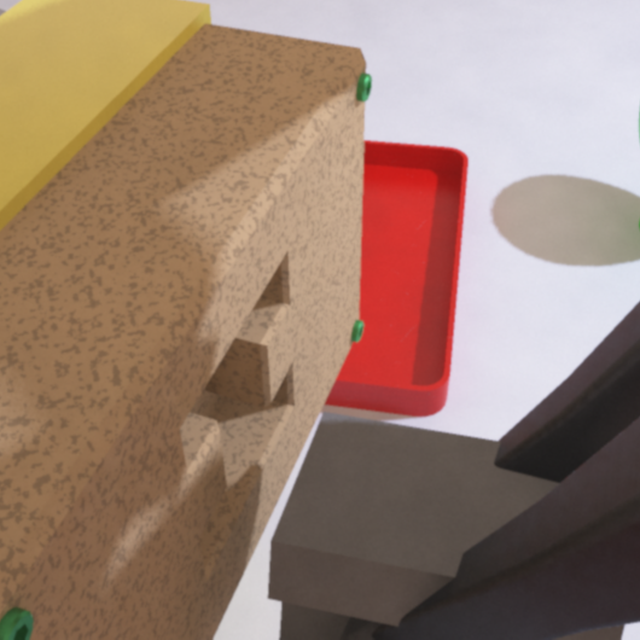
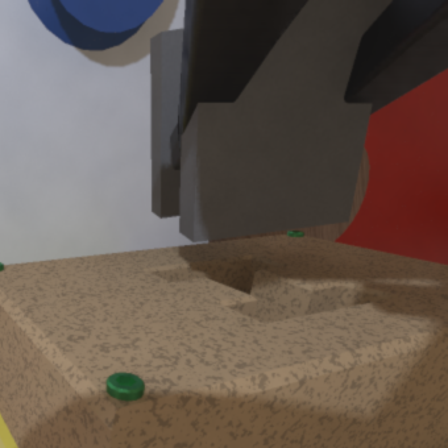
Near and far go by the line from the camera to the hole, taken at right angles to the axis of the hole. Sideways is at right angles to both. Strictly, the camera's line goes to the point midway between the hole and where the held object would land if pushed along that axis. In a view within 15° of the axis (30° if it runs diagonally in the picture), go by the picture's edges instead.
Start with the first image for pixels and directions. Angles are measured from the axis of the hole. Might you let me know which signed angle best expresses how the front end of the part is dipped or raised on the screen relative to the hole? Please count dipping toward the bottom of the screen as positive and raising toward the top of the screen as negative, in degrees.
+7°

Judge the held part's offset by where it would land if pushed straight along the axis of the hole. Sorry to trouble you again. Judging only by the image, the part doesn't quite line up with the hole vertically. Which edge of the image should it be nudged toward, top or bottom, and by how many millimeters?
Top, 22.1 mm

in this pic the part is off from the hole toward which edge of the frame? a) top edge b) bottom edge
b

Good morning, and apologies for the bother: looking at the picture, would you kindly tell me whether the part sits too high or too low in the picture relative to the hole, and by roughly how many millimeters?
Too low, by 22.1 mm

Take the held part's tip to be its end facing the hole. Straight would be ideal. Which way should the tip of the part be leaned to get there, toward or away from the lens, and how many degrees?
Away from the lens, 4°

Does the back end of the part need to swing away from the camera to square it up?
No

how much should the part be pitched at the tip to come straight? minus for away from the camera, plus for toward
-4°

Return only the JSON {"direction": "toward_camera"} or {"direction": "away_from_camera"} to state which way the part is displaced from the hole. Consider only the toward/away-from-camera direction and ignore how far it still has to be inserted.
{"direction": "away_from_camera"}

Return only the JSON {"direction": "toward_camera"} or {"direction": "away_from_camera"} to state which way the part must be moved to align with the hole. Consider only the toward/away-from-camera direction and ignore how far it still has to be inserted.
{"direction": "toward_camera"}

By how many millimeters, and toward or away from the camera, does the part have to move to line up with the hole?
12.4 mm toward the camera.
